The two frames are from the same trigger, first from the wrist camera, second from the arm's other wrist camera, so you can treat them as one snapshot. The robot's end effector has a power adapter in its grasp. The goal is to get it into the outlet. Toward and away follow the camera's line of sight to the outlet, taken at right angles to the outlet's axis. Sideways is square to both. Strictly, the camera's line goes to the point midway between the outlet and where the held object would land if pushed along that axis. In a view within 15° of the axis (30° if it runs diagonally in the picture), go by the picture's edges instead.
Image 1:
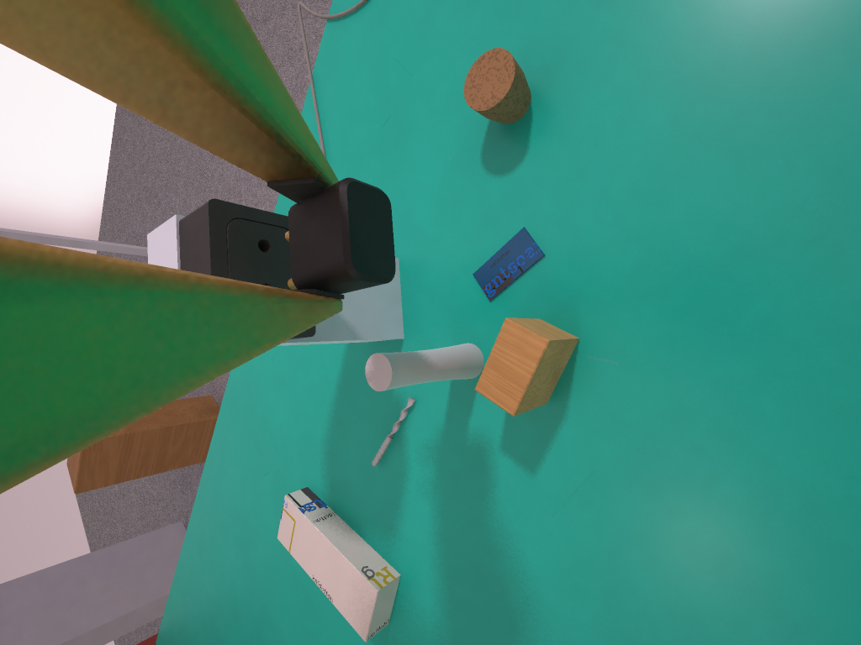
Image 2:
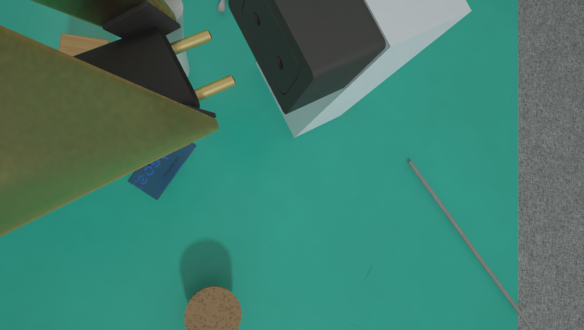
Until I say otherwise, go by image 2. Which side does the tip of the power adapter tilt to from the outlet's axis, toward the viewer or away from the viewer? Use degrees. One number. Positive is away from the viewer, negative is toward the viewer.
0
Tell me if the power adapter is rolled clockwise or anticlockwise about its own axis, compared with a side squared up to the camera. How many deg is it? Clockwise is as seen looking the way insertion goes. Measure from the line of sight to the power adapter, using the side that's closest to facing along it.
20° anticlockwise
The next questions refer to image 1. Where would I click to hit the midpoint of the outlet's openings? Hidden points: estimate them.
(265, 267)
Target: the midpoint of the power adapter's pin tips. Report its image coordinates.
(290, 260)
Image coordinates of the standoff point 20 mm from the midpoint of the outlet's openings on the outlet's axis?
(291, 258)
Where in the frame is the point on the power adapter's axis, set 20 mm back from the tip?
(321, 249)
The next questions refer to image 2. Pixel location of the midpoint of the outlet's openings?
(268, 40)
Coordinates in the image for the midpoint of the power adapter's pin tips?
(221, 57)
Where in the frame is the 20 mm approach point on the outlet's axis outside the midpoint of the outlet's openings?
(220, 59)
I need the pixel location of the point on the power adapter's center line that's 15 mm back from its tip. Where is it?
(183, 72)
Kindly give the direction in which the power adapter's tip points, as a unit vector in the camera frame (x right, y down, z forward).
[0.86, -0.43, 0.27]
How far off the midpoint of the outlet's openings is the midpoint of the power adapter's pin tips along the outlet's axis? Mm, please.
19.1 mm
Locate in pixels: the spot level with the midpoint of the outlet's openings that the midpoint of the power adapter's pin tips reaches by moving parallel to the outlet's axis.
(267, 39)
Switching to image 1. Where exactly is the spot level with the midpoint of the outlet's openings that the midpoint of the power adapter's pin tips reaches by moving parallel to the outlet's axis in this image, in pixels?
(265, 269)
